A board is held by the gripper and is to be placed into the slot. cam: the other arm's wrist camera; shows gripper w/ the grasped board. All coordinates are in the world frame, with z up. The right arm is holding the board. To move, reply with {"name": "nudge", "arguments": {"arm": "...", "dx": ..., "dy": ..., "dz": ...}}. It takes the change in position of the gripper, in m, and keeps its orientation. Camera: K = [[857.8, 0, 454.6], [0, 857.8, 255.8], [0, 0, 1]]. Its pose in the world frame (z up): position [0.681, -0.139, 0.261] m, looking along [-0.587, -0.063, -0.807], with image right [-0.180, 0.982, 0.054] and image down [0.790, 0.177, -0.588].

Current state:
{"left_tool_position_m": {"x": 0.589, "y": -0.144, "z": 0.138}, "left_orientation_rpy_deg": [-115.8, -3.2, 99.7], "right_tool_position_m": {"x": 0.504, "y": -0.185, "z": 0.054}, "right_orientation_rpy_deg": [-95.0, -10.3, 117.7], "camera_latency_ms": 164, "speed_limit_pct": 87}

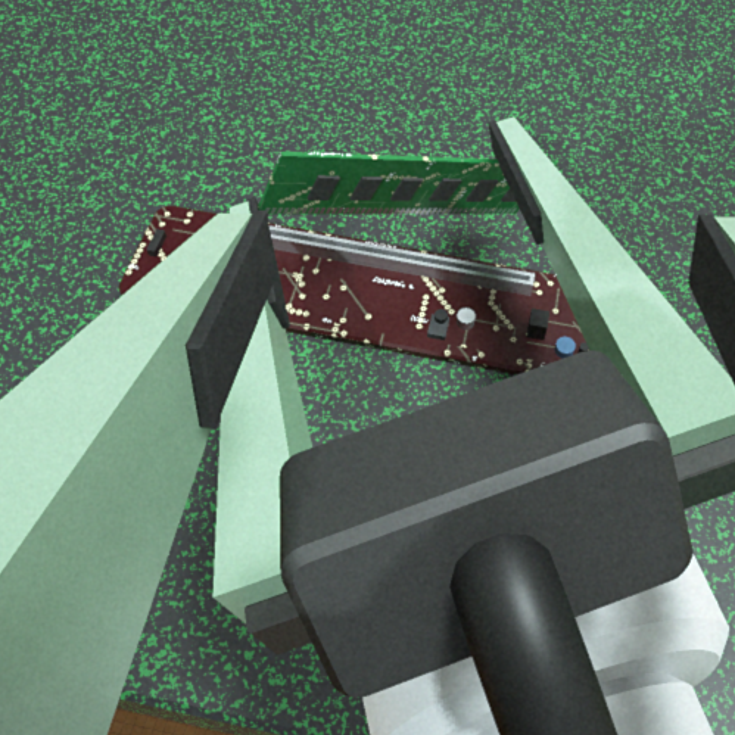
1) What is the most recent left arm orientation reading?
[-115.8, -3.2, 99.7]
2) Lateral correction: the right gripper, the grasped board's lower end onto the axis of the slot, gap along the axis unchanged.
{"name": "nudge", "arguments": {"arm": "right", "dx": 0.001, "dy": 0.001, "dz": 0.000}}
